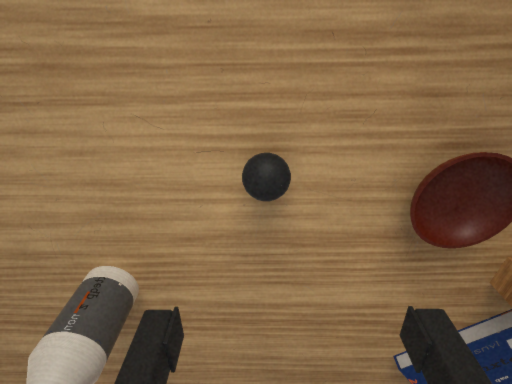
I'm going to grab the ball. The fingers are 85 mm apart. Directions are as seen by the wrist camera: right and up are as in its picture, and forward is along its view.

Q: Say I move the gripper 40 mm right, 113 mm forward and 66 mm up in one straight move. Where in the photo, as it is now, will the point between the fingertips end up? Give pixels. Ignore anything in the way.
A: (326, 170)

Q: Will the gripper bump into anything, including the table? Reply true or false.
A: true

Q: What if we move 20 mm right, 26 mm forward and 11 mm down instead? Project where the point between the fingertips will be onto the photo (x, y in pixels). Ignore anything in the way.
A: (328, 321)
